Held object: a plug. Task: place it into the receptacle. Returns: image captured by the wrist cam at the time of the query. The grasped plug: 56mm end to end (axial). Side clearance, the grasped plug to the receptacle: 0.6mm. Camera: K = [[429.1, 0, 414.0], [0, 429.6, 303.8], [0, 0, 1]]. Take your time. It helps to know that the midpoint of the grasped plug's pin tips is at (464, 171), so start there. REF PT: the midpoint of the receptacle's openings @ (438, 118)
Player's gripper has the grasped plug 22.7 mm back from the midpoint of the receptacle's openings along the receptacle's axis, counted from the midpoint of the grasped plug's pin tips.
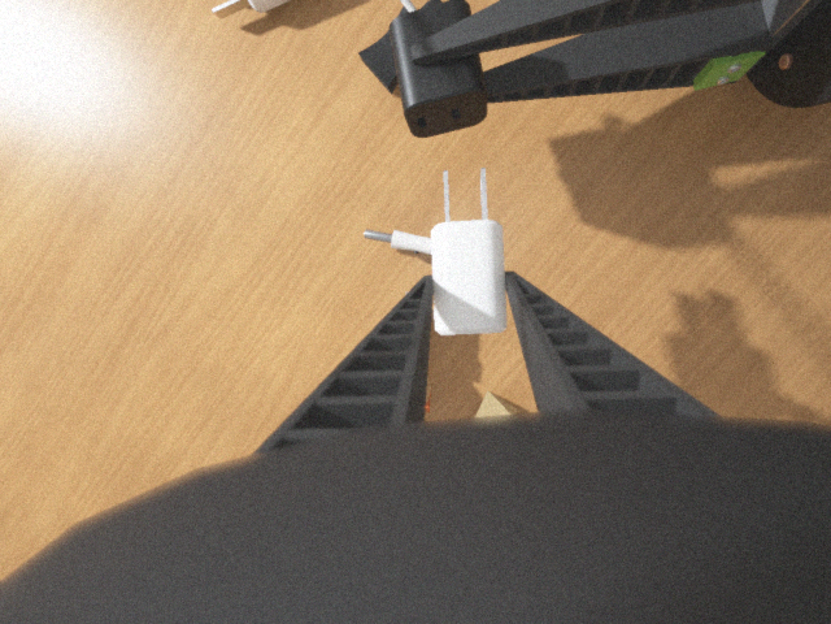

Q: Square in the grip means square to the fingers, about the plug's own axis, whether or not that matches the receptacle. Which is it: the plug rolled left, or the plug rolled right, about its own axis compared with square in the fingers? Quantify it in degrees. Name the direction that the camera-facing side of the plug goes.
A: 0 deg

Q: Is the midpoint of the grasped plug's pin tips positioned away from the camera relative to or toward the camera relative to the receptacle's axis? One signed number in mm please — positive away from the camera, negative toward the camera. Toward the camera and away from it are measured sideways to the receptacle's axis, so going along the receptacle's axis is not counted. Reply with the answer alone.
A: -3.8

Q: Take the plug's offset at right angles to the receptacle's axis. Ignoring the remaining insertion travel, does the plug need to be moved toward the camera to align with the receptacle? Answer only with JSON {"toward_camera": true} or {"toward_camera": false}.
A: {"toward_camera": false}

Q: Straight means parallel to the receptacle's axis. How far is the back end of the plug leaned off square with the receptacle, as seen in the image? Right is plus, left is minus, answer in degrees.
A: -8°

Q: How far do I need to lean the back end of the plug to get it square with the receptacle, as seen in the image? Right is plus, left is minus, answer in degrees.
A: 8°

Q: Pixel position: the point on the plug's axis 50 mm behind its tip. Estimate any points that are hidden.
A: (470, 316)

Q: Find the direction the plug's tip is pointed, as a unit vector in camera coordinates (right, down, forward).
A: [-0.04, -1.00, 0.04]

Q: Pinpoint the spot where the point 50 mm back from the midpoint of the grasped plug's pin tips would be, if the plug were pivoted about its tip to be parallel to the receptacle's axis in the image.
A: (490, 314)

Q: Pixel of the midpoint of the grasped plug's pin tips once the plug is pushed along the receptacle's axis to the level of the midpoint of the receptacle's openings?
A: (452, 109)
